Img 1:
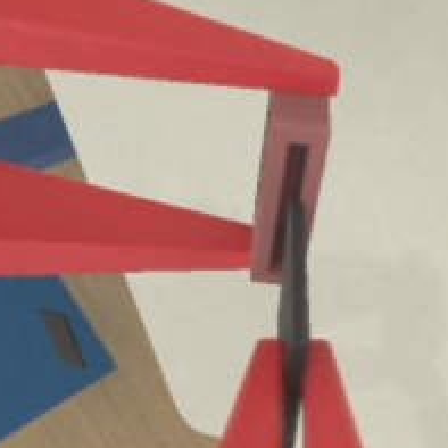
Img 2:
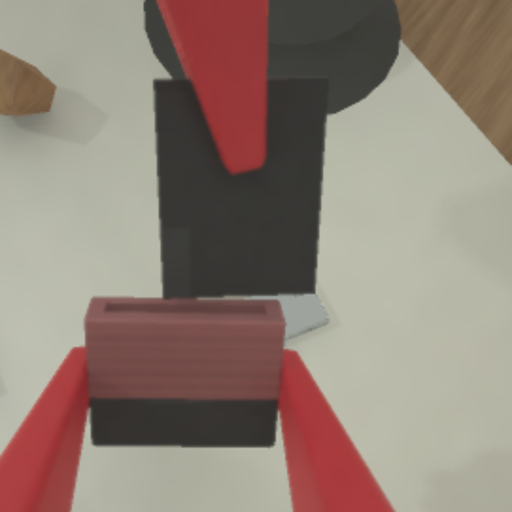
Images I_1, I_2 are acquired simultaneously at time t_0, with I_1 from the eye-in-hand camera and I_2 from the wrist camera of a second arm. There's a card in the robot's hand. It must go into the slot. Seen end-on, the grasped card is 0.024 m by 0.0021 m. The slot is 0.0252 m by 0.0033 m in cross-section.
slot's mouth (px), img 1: [287, 213]
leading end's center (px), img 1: [289, 262]
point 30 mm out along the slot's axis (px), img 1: [285, 351]
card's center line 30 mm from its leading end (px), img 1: [292, 399]
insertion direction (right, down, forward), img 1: [-0.03, -0.69, 0.72]
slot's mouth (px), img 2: [185, 308]
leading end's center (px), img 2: [238, 294]
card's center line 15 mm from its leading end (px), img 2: [239, 200]
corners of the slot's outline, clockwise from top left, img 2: [106, 302], [264, 305], [266, 314], [103, 311]
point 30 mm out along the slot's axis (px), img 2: [188, 108]
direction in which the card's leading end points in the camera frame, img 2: [0.01, 0.90, 0.44]
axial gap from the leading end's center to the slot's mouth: 2 mm
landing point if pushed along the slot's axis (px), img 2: [238, 305]
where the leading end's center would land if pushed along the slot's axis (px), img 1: [289, 255]
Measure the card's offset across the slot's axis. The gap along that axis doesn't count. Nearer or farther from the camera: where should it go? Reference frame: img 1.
nearer
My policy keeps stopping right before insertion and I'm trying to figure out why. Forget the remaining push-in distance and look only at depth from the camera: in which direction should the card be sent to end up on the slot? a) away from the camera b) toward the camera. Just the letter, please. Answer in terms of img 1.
b
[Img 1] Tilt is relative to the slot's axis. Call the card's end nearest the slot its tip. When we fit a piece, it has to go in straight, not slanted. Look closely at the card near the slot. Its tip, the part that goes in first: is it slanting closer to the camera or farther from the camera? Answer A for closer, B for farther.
B
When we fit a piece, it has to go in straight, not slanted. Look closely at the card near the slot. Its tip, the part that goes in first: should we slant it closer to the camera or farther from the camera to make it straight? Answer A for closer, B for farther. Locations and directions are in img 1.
A
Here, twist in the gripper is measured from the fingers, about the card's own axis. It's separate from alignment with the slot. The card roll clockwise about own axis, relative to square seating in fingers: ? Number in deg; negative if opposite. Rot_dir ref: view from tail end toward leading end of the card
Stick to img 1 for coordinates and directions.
+4.7
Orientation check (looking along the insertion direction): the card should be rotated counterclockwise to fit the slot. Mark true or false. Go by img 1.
False
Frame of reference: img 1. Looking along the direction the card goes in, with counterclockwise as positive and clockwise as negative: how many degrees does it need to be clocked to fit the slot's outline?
-2.4°
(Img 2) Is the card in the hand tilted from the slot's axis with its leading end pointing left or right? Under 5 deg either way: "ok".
ok
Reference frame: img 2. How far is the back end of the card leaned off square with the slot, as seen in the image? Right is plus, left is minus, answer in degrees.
-2.3°
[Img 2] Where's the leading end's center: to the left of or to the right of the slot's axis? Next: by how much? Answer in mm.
right, 8 mm
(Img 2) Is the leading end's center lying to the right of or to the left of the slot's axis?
right
